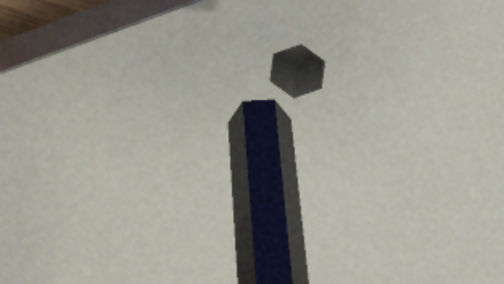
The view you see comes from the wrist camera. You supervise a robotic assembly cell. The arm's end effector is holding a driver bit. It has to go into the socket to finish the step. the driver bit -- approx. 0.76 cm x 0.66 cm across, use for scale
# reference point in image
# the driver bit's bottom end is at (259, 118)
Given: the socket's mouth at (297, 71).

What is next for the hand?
Tilt the driver bit's rear end 8° to the left and 13° toward the viewer, pivoting on its tip. Turn it 22° anticlockwise, as seen from its rear end. Shift the driver bit 4.0 mm to the right and 0.8 mm away from the viewer. Then push it straight in.
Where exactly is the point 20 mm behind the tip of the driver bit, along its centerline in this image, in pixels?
(269, 236)
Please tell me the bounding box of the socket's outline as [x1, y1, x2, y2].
[269, 45, 325, 97]
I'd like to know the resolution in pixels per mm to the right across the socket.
7.6
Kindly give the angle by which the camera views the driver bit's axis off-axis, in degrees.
41°
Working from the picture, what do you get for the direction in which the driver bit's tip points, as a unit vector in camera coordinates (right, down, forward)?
[-0.15, -0.71, 0.69]
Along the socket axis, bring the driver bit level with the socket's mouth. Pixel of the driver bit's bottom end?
(267, 62)
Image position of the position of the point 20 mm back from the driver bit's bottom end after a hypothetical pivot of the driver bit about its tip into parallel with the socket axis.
(246, 203)
